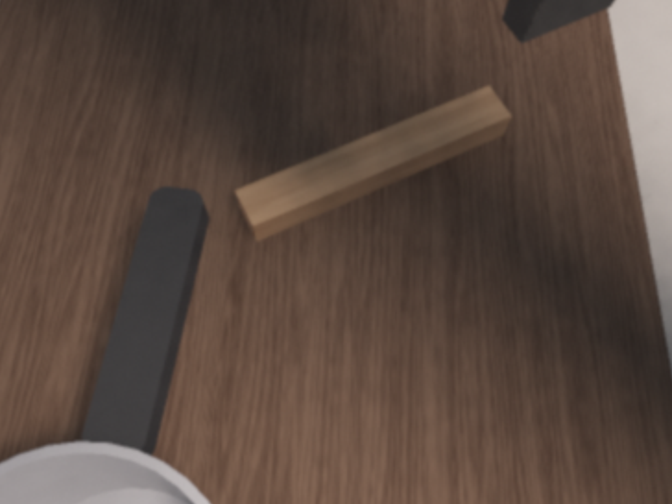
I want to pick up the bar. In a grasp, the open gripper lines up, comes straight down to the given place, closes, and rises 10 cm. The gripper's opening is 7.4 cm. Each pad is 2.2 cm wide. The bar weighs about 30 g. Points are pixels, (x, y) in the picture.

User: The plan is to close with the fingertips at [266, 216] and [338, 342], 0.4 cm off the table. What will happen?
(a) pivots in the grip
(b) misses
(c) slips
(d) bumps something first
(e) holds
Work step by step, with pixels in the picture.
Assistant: Way in: a finger hits the bar at [284, 194].
Answer: d
